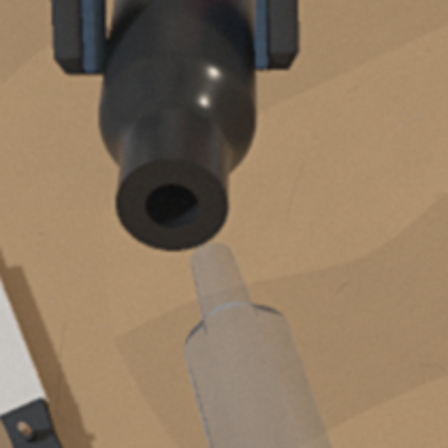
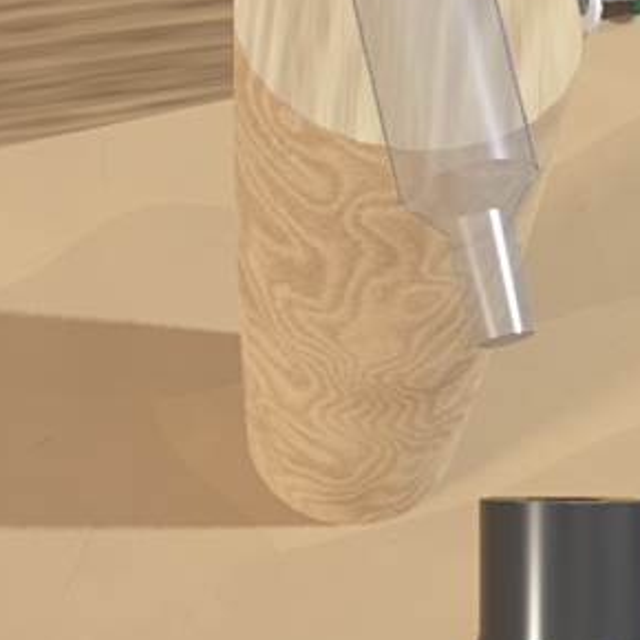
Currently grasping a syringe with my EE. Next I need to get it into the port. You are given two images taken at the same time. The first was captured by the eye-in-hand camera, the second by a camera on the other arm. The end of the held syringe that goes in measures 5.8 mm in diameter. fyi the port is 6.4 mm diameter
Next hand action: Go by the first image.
Swing the syringe's rear end 14 degrees left and 6 degrees toward the camera, pivoting on its tip. Shift the syringe 4.6 mm left and 2.3 mm away from the camera. Then push it straight in.
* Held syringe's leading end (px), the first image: (211, 258)
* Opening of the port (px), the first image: (172, 206)
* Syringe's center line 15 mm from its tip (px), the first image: (242, 360)
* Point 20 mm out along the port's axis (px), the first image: (165, 318)
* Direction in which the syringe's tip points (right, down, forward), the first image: [-0.22, -0.74, 0.64]
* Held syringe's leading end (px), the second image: (505, 340)
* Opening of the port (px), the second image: (563, 499)
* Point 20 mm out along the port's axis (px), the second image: (565, 244)
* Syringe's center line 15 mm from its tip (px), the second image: (461, 157)
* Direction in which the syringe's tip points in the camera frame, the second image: [0.22, 0.97, -0.13]
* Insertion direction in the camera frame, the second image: [-0.01, 1.00, 0.00]
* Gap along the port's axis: 12.3 mm
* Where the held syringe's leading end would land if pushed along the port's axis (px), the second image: (504, 499)
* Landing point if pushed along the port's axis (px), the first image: (212, 192)
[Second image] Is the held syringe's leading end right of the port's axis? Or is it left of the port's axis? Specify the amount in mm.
4.6 mm left
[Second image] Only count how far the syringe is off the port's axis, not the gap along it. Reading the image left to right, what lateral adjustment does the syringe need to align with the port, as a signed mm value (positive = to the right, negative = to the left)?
+4.6 mm
